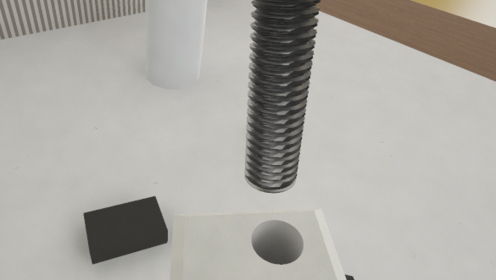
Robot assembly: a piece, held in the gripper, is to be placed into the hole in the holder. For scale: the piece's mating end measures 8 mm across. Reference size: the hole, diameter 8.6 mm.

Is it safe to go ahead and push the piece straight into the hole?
No. Tilt the piece's tail end 8° toward the viewer, pivoting on its tip. Shift the piece 0.0025 m to the right and 0.0025 m toward the viewer. Then guide it straight in.
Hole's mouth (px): (277, 240)
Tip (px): (269, 177)
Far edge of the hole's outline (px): (279, 220)
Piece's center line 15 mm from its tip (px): (278, 86)
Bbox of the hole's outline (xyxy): [251, 220, 303, 264]
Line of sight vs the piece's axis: 52°
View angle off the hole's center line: 35°
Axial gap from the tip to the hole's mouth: 0.0120 m
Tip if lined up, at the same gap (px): (284, 192)
